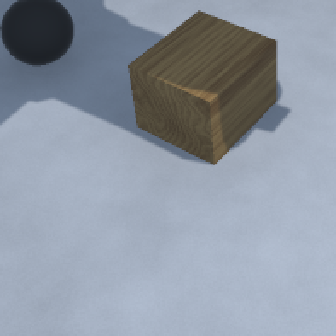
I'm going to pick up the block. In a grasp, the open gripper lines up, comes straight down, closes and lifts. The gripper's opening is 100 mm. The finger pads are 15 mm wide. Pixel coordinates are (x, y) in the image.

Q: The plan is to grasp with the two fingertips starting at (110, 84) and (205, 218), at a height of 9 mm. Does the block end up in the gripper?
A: No.
